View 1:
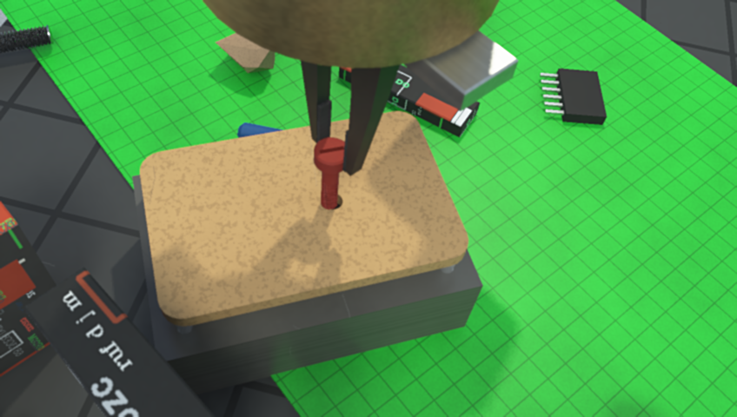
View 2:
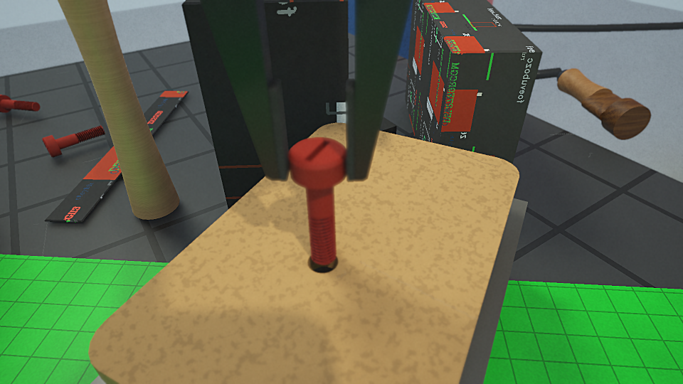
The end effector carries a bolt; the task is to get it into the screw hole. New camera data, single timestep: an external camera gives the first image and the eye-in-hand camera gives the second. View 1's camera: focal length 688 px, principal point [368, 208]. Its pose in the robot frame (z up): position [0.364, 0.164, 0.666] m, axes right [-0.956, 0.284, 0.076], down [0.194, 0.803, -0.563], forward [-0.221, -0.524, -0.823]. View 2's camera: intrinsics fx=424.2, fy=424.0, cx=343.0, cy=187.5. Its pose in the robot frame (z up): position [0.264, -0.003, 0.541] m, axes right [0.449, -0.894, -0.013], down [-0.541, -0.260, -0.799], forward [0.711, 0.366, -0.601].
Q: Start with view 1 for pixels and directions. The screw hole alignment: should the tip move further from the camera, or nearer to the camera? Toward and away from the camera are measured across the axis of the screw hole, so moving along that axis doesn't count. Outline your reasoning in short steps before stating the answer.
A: View 1: tip at [328, 203], screw hole at [332, 201]
View 2: tip at [323, 256], screw hole at [322, 261]
Let g be the gap along the axis, d the offset away from view 1's camera, and s the offset to the right in view 1
s ≈ -1.3 mm
In view 1 it looks -0.7 mm out along the axis: 0.57 g + 0.82 d = -0.7
In view 2 it looks 1.3 mm out along the axis: 0.69 g - 0.55 d - 0.48 s = 1.3
Solving: g = 0.2 mm, d = -1.0 mm
So: further
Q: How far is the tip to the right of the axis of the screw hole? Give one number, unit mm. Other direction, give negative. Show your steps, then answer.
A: Tip at [328, 203], screw hole at [332, 201]
Gap along the axis ≈ 0.2 mm
Pushed straight in, it lands at [328, 203]
Its miss has a component of 3.6 px to the left
Scale that way ≈ 2.87 px/mm
Offset = 3.6 / 2.87 = 1.3 mm
So: -1.3
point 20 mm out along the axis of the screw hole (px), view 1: [334, 166]
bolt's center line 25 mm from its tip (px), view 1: [331, 158]
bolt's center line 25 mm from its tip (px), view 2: [318, 168]
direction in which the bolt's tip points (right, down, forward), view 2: [0.01, 0.80, 0.60]
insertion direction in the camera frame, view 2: [0.01, 0.80, 0.60]
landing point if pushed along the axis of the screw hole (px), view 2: [323, 256]
